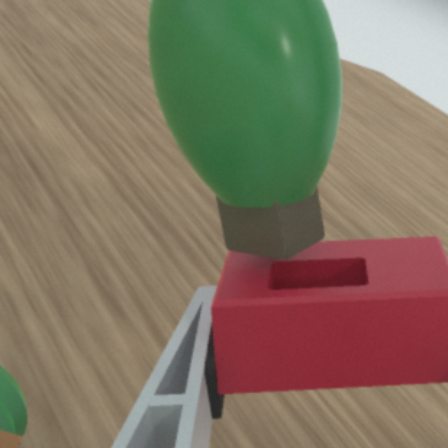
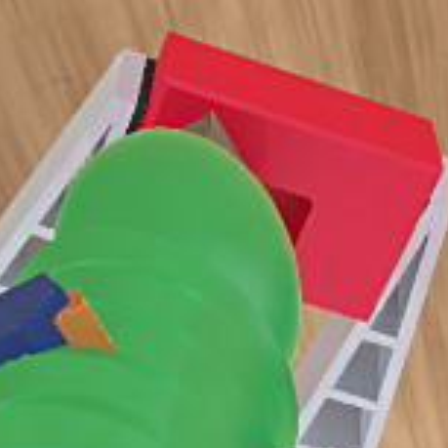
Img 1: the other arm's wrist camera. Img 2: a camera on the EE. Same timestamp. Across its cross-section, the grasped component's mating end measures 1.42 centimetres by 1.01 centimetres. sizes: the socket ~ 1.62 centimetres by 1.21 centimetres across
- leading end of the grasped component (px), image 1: [275, 244]
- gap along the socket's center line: 2.9 mm
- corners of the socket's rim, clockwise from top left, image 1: [271, 261], [365, 257], [369, 285], [266, 290]
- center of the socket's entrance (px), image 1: [318, 273]
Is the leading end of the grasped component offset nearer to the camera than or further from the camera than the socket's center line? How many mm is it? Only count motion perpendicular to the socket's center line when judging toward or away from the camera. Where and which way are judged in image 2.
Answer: nearer, 8.4 mm
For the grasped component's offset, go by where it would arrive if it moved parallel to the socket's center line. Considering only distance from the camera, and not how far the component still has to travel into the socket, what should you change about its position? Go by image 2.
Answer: Move it farther from the camera
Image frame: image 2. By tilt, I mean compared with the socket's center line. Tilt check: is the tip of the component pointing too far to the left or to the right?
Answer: right
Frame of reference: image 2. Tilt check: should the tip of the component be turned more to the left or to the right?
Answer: left
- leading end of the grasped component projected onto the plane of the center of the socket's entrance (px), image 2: [207, 163]
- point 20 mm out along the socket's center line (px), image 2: [243, 296]
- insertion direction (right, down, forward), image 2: [0.04, -0.54, 0.84]
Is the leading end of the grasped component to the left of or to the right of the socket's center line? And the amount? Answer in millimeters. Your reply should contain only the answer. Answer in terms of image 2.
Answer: left, 4.5 mm
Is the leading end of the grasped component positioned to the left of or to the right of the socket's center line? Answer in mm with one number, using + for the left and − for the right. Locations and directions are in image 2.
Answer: +4.5
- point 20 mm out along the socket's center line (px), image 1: [312, 155]
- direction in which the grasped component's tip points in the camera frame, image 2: [0.13, -0.50, 0.86]
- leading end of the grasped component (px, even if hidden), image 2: [207, 173]
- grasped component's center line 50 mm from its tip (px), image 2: [156, 371]
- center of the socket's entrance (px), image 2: [242, 219]
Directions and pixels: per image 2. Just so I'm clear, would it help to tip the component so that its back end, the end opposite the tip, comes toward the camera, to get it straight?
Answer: No
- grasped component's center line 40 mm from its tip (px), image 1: [233, 8]
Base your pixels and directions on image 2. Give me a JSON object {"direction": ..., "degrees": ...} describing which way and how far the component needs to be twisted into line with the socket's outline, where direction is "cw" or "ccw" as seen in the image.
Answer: {"direction": "ccw", "degrees": 39.4}
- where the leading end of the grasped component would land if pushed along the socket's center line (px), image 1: [277, 260]
